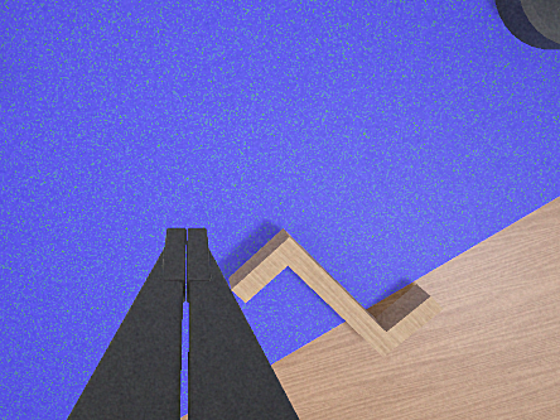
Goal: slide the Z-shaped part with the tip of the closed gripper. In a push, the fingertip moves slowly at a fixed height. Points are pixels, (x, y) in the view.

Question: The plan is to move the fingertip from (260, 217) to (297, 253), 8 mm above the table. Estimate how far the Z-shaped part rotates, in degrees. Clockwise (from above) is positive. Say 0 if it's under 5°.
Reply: 0
